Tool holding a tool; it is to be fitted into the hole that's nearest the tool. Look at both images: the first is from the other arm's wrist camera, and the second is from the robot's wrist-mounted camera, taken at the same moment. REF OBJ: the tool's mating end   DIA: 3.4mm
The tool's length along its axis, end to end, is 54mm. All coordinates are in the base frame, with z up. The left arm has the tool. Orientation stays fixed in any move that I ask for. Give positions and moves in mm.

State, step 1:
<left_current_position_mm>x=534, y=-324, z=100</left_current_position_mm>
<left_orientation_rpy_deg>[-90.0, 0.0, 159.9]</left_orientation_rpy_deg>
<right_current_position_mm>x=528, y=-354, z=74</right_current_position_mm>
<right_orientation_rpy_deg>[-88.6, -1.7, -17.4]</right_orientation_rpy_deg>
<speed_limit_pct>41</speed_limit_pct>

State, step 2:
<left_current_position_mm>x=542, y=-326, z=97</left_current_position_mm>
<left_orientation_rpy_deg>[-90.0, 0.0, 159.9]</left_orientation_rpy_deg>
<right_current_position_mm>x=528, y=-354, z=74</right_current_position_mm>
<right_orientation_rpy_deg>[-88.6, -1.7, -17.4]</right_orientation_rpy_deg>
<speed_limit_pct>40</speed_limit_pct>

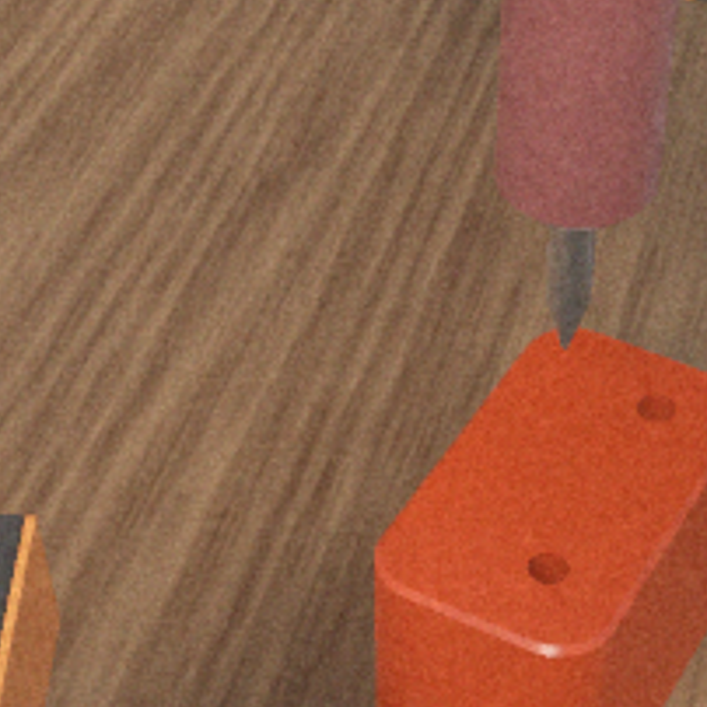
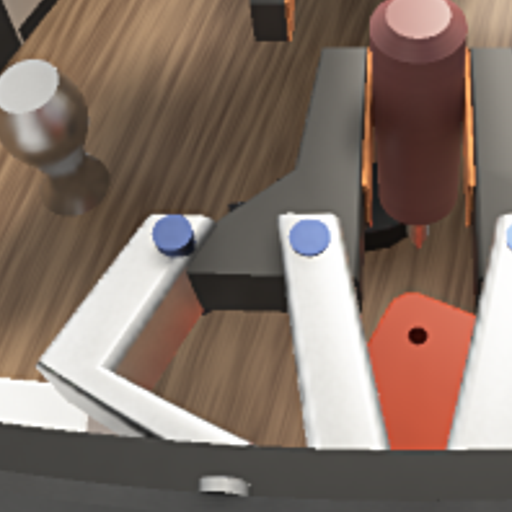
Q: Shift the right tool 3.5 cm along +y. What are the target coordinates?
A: x=528, y=-319, z=74
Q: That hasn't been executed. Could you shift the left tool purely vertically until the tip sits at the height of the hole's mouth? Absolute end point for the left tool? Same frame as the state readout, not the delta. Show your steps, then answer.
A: Now at x=542, y=-326, z=97
Move by x=0, y=0, z=-29
x: 542 + 0 = 542
y: -326 + 0 = -326
z: 97 - 29 = 68
=> x=542, y=-326, z=68
